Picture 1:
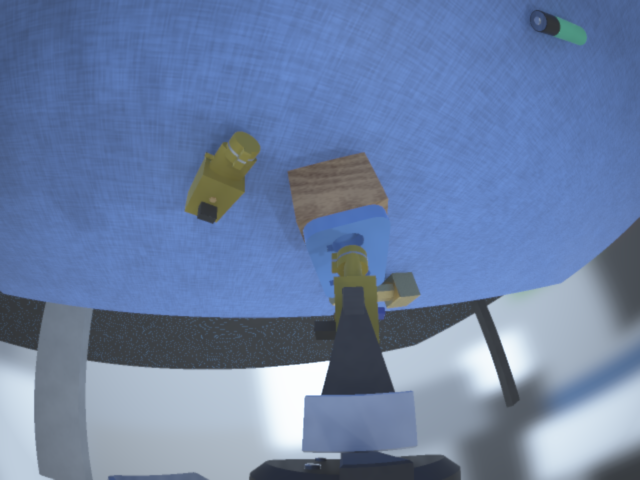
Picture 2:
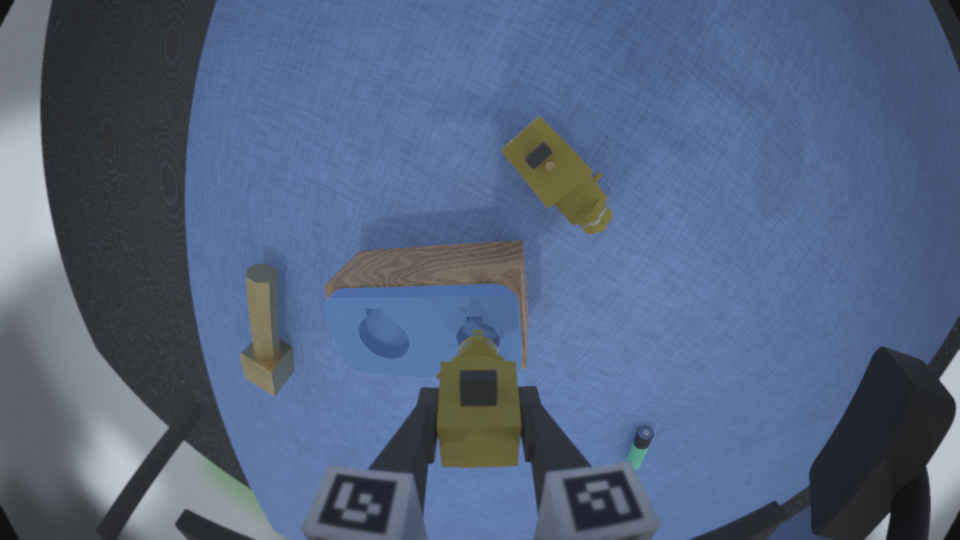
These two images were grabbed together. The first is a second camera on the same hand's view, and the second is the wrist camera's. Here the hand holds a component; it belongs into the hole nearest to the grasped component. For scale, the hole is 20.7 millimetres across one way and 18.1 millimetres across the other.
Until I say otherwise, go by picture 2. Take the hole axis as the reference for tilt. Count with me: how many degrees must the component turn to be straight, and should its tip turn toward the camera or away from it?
14 degrees, toward the camera.
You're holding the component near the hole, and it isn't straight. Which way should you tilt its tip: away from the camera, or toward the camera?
toward
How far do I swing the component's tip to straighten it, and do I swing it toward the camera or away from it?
14°, toward the camera
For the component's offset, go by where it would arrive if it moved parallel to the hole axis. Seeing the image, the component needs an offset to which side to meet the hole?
The left
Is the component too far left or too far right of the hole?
right
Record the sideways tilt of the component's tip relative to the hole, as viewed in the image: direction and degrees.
Left, 7°
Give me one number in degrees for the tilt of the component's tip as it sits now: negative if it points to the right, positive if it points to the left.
+7°
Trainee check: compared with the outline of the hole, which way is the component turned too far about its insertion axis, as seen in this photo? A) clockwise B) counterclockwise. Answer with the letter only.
A
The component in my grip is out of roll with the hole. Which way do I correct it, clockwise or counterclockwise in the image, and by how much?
Counterclockwise, by 6°.
